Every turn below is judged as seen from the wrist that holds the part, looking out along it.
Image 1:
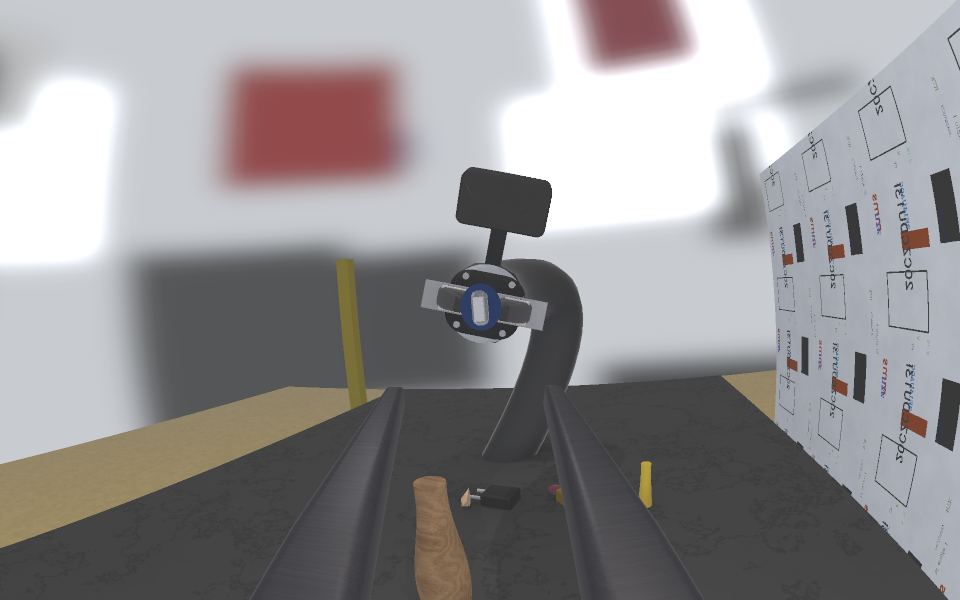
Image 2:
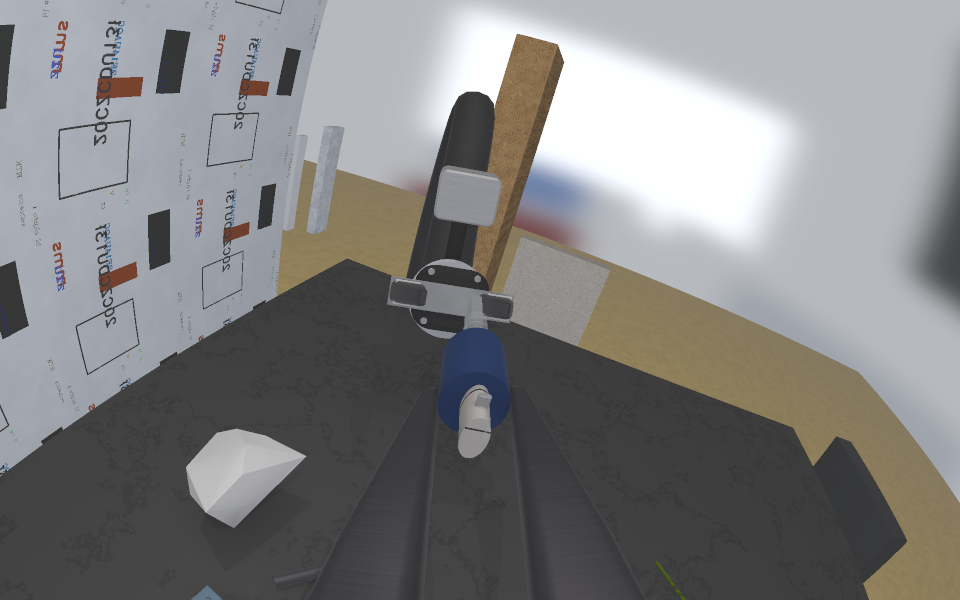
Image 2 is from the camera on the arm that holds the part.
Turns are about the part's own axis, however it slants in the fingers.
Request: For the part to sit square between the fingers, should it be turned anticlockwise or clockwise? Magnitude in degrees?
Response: Anticlockwise, 16 degrees
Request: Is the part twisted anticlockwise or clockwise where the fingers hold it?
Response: Clockwise
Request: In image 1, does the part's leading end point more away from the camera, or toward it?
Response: Toward
